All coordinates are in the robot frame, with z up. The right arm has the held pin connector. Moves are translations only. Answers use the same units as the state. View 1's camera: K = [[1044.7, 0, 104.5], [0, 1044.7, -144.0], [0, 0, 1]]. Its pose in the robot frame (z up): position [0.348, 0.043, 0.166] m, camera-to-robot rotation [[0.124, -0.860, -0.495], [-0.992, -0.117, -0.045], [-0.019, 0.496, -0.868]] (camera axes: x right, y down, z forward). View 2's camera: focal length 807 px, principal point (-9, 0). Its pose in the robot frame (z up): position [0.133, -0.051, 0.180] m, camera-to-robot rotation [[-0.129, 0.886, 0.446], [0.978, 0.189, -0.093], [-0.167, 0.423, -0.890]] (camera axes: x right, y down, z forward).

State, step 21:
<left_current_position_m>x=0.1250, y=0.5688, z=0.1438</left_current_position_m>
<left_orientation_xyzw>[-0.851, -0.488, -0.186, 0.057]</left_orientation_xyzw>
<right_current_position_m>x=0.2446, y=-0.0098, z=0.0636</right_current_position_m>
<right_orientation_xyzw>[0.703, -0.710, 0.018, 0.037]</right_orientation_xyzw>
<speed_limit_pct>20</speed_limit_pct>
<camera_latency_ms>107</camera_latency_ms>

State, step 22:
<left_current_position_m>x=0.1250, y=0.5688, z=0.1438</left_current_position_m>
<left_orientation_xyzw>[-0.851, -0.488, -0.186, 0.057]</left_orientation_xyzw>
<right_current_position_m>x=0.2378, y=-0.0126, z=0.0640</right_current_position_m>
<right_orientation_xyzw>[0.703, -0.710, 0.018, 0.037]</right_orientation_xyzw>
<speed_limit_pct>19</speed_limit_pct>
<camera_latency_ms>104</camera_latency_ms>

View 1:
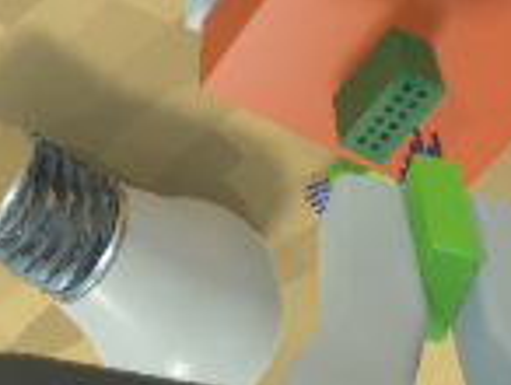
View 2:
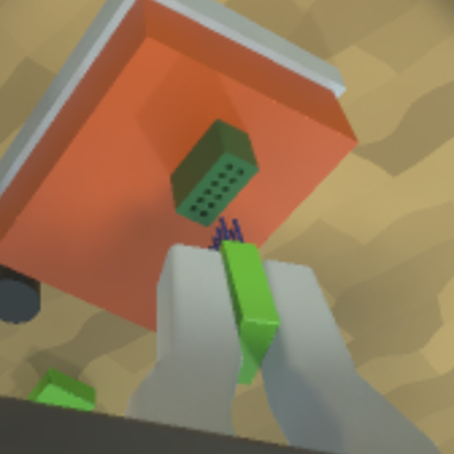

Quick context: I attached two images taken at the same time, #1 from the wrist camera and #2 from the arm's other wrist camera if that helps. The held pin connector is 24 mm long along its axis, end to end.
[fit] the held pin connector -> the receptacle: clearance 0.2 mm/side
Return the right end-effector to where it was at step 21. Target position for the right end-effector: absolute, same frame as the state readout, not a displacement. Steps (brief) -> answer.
Now at x=0.2378, y=-0.0126, z=0.0640
Move by x=0.0068, y=0.0028, z=-0.0004
x: 0.2378 + 0.0068 = 0.2446
y: -0.0126 + 0.0028 = -0.0098
z: 0.0640 - 0.0004 = 0.0636
Answer: x=0.2446, y=-0.0098, z=0.0636
